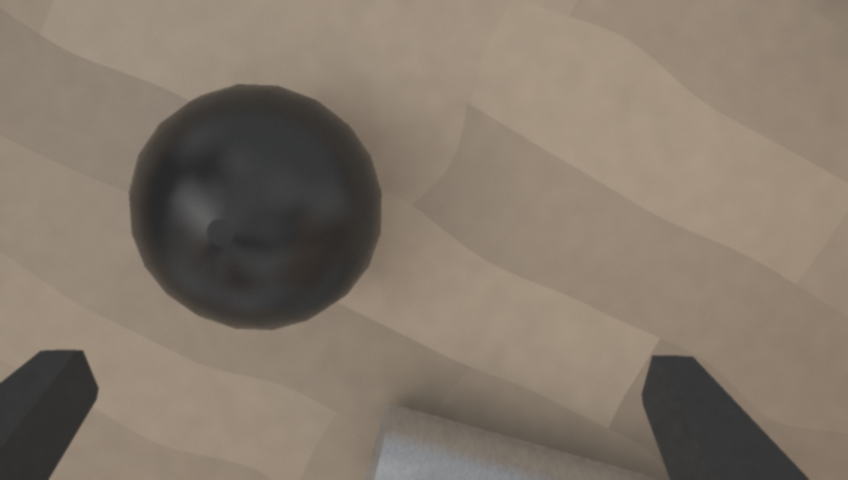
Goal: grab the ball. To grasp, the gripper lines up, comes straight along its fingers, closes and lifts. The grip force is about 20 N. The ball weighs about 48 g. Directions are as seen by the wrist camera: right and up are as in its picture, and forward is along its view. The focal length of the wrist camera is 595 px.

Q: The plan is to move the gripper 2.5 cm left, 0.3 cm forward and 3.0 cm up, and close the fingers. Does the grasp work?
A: No.

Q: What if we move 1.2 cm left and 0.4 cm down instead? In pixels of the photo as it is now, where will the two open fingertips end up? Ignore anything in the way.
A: (16, 394) and (571, 400)
